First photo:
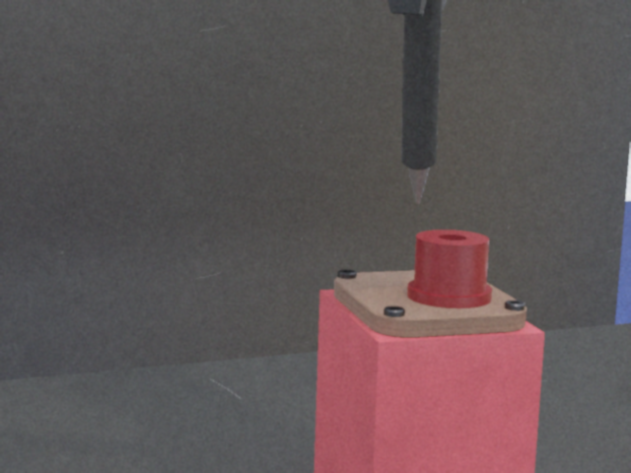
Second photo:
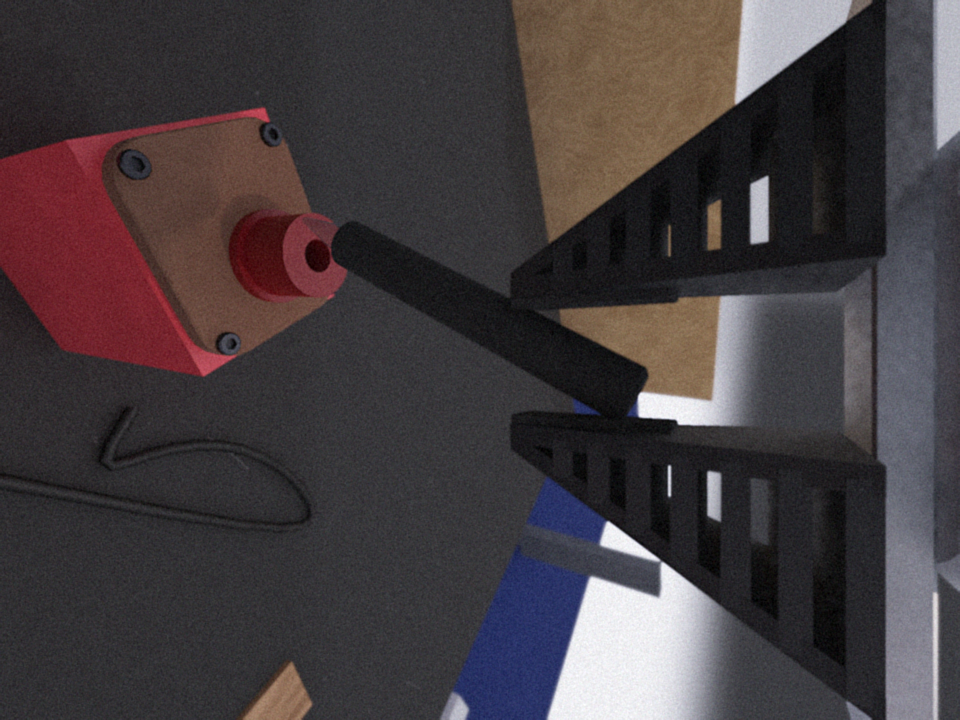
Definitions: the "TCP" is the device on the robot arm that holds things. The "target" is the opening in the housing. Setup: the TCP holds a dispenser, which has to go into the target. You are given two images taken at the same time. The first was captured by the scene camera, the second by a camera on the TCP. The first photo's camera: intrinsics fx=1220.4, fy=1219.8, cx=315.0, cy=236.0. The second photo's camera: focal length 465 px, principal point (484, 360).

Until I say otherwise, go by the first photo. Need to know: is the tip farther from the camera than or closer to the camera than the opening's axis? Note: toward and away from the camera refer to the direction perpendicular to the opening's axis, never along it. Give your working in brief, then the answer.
The first photo: tip at (417, 202), opening at (452, 237)
The second photo: tip at (304, 219), opening at (318, 256)
Let g be the gap along the axis, d the offset away from the first photo's camera, and s the offset to the right in the first photo
s ≈ -11.6 mm
In the first photo it looks 10.5 mm out along the axis: 0.98 g + 0.21 d = 10.5
In the second photo it looks -8.7 mm across the axis (down is positive): -1.0 d + 0.04 s = -8.7
Solving: g = 8.9 mm, d = 8.2 mm
So: farther
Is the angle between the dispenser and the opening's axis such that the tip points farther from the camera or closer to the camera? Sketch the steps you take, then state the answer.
If it were straight, the dispenser would be seen about 80° from end-on
It's seen about 57° from end-on
Its rear end leans 80 - 57 = 23° closer to the camera, so its tip points farther from the camera
So: farther
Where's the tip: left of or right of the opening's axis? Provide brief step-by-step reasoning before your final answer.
Tip at (417, 202), opening at (452, 237)
Gap along the axis ≈ 9.1 mm
Pushed straight in, it lands at (416, 230)
Its miss has a component of 36.5 px left
Scale that way ≈ 3.14 px/mm
Offset = 36.5 / 3.14 = 11.6 mm
So: left
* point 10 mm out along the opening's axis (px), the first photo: (454, 206)
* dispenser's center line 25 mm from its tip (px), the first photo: (419, 135)
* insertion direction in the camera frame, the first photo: [-0.03, 0.98, 0.21]
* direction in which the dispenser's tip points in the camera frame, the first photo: [0.03, 0.82, 0.57]
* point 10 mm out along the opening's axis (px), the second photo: (344, 255)
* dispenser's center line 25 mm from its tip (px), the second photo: (377, 258)
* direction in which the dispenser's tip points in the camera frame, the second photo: [-0.80, -0.47, 0.38]
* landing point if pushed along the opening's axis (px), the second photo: (279, 221)
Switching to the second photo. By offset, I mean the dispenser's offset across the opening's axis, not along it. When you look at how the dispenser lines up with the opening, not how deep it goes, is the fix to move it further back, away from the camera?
Yes
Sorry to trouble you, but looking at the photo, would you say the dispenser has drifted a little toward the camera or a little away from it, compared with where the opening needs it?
toward
